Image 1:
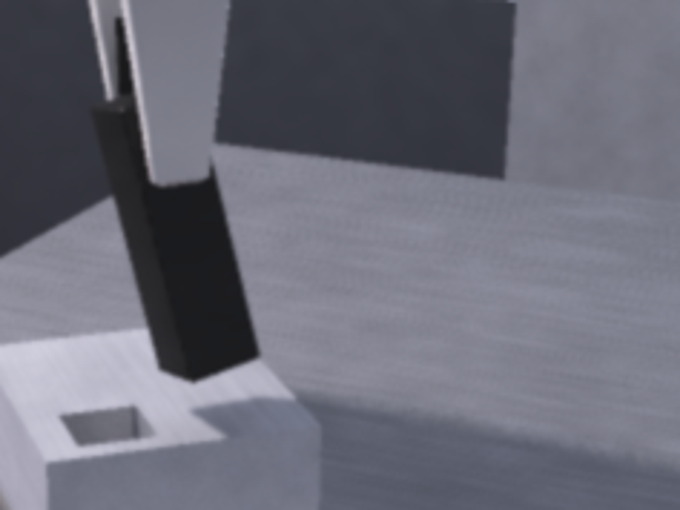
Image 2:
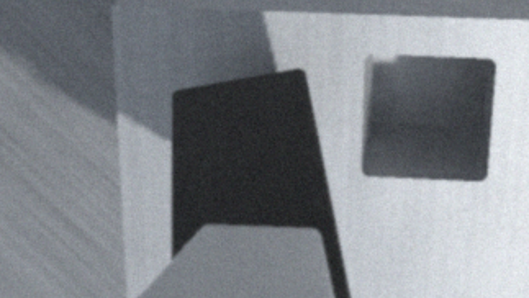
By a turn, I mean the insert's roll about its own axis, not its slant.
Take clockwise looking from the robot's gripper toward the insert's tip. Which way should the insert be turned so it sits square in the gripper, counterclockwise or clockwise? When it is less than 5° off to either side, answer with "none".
Clockwise
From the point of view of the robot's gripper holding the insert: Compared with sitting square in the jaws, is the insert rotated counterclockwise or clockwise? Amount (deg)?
Counterclockwise, 11°
